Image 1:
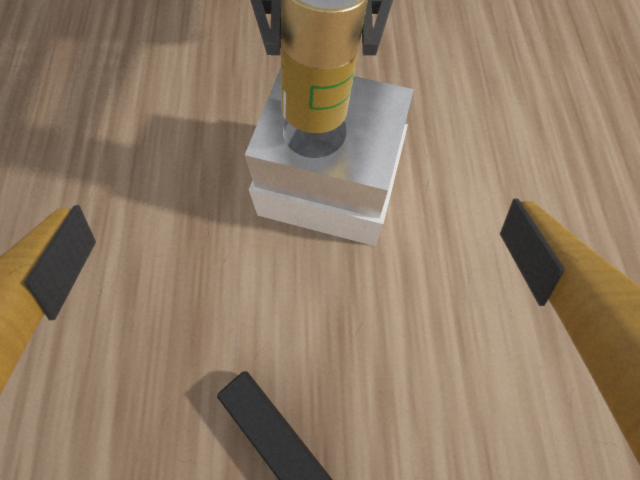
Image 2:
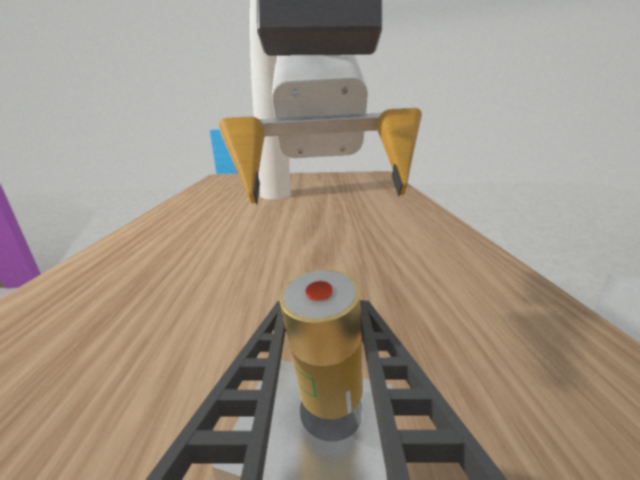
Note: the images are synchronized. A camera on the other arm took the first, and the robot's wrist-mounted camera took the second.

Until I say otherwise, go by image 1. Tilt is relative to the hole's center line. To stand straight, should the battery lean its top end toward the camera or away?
toward
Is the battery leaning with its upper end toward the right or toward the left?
Its upper end is leaning toward the right.
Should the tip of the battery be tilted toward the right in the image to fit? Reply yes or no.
yes
